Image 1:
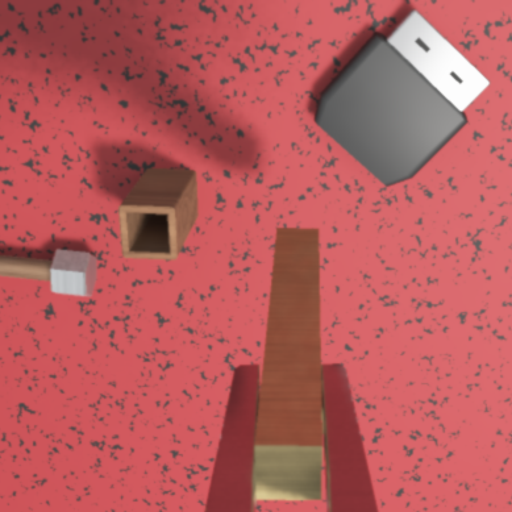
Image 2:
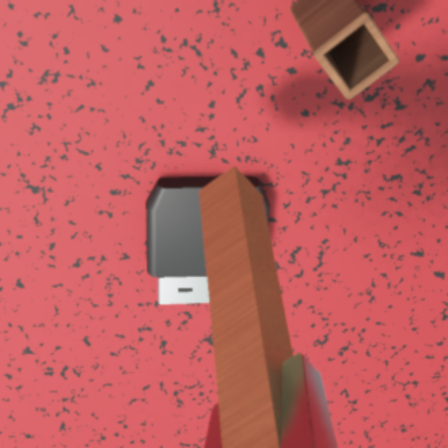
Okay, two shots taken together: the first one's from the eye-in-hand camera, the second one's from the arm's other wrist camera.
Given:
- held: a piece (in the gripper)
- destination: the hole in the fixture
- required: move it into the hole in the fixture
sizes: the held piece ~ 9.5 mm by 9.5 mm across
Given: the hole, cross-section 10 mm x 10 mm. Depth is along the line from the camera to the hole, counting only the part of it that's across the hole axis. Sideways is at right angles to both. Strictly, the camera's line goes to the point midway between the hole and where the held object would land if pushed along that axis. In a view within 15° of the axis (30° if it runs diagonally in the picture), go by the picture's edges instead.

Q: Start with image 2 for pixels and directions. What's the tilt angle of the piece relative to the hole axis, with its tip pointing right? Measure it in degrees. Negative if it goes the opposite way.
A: 3
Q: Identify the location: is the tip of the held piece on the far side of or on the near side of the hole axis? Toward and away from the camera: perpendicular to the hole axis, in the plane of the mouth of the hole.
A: far side
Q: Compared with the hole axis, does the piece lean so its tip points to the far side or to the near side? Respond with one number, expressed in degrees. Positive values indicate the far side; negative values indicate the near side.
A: -1
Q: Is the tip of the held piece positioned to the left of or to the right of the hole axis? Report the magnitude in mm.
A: left, 34.9 mm
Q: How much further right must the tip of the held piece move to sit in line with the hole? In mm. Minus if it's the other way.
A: 34.9
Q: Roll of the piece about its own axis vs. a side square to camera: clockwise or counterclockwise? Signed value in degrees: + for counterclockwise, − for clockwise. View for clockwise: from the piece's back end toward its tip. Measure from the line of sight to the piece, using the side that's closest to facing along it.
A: 31
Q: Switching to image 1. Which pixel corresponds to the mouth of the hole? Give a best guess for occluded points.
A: (147, 233)
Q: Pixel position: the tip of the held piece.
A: (297, 247)
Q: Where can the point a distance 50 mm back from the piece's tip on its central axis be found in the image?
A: (293, 357)
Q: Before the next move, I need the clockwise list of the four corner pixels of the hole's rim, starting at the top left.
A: (125, 212), (167, 214), (169, 253), (128, 252)
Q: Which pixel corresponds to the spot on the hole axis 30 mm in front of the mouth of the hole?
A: (115, 286)
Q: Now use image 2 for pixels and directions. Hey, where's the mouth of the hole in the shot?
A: (357, 58)
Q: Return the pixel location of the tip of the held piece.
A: (230, 193)
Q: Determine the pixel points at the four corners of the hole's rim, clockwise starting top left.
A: (324, 55), (364, 23), (390, 61), (350, 90)
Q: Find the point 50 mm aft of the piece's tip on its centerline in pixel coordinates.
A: (253, 348)
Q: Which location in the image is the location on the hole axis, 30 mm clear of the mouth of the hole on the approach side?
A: (396, 118)
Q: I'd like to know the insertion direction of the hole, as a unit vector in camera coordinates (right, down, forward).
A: [-0.16, -0.59, 0.79]
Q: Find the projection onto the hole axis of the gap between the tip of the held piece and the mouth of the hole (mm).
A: 10.1 mm
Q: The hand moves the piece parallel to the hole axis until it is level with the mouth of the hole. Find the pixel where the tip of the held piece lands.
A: (225, 171)
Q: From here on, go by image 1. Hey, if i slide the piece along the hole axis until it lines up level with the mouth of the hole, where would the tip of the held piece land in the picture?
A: (301, 231)
